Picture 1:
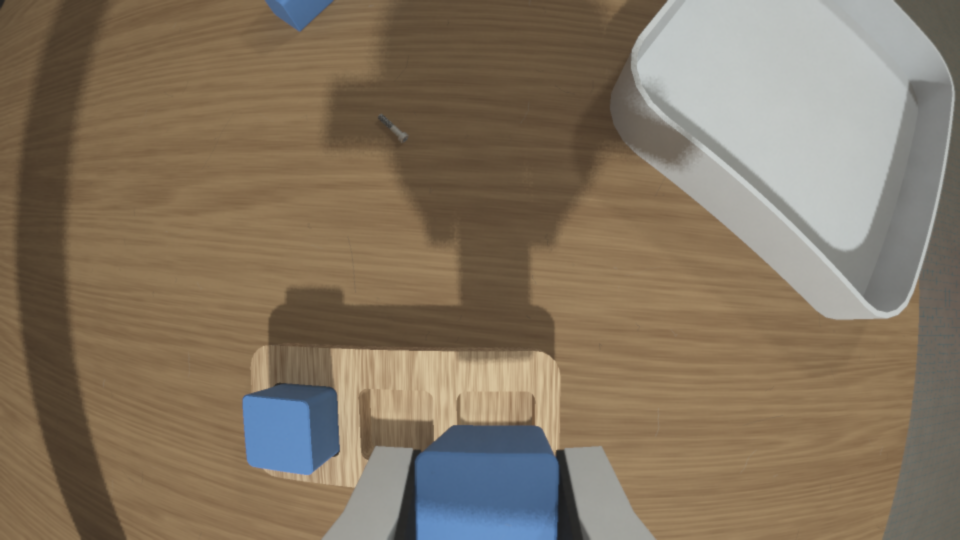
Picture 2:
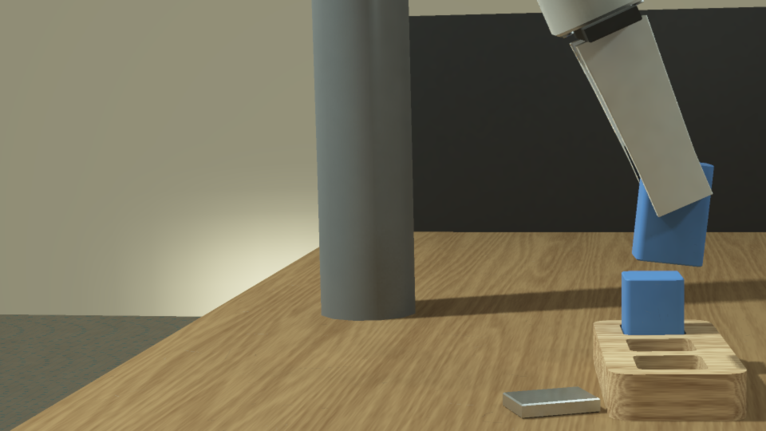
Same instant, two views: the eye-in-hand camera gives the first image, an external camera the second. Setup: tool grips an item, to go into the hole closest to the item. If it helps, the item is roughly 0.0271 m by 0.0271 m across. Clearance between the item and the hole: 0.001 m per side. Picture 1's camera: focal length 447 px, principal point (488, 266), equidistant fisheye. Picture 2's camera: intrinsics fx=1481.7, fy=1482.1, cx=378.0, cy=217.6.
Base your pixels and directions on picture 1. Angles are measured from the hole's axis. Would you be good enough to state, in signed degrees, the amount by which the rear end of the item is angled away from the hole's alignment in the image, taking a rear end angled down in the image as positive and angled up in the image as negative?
-7°
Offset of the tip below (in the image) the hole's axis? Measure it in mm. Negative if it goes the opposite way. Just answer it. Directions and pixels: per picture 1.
1.4
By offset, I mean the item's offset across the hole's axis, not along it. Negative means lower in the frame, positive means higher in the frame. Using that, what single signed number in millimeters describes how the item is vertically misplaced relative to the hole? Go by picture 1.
-1.4 mm
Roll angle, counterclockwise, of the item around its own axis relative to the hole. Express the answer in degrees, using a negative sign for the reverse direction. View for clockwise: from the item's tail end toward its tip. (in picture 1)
0
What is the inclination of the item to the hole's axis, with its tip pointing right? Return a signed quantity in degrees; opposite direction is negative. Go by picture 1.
2
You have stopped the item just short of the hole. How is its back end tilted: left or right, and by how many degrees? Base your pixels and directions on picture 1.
Left, 2°
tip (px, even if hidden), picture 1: (495, 472)
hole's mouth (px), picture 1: (496, 429)
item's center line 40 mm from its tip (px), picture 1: (486, 518)
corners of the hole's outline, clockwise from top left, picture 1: (456, 391), (535, 391), (534, 465), (457, 465)
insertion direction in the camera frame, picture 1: [0.02, 0.11, 0.99]
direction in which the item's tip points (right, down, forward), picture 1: [0.06, 0.22, 0.97]
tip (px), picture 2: (666, 260)
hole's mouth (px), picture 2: (669, 362)
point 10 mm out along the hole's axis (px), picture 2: (669, 338)
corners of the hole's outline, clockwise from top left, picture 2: (632, 355), (700, 355), (709, 369), (637, 369)
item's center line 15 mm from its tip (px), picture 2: (670, 225)
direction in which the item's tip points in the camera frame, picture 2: [-0.10, 0.99, 0.08]
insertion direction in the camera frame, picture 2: [0.02, 0.99, 0.11]
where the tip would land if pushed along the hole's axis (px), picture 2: (666, 362)
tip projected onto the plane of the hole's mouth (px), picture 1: (496, 433)
